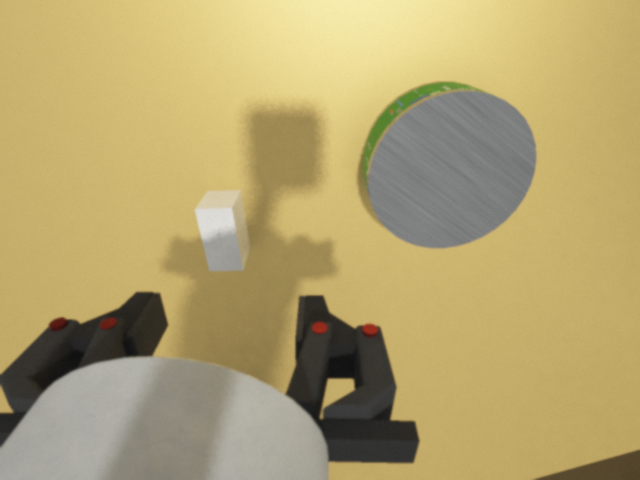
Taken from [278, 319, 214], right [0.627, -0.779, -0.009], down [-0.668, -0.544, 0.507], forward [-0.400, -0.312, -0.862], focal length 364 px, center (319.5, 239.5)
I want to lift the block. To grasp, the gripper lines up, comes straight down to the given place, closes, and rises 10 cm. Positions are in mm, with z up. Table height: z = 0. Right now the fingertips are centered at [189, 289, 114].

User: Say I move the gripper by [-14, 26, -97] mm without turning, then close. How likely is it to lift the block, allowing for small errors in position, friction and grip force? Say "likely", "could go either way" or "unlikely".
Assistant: could go either way
